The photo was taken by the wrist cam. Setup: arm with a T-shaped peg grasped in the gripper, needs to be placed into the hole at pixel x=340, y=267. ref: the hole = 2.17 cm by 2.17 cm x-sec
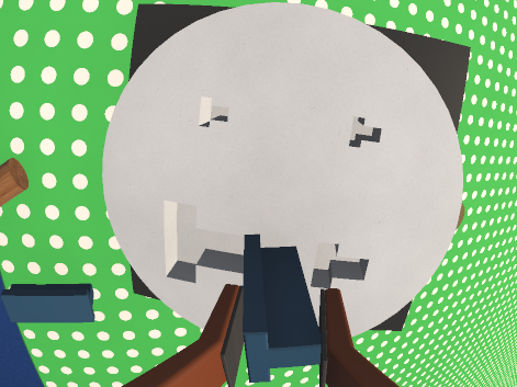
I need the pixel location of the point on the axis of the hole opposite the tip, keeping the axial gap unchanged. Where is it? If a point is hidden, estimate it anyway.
(342, 276)
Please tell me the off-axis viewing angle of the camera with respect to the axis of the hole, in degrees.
32.0°
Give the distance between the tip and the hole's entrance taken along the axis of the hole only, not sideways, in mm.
6.4 mm
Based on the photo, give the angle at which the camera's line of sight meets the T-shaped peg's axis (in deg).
30.2°
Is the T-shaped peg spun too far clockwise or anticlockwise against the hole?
anticlockwise
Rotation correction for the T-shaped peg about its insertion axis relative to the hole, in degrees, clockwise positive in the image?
+6.8
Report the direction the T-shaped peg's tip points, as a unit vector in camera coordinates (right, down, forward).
[-0.16, -0.22, 0.96]
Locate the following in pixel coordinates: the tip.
(270, 255)
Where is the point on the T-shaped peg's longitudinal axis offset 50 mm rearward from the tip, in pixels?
(283, 350)
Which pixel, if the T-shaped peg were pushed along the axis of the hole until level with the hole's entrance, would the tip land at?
(272, 247)
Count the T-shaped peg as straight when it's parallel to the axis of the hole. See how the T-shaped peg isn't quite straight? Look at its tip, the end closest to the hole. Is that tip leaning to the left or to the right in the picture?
Left
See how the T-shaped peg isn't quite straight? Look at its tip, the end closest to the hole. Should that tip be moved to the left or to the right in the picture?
Right
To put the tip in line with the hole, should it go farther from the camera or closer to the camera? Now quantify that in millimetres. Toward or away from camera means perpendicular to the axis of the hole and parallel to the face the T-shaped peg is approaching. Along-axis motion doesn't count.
farther, 9.2 mm
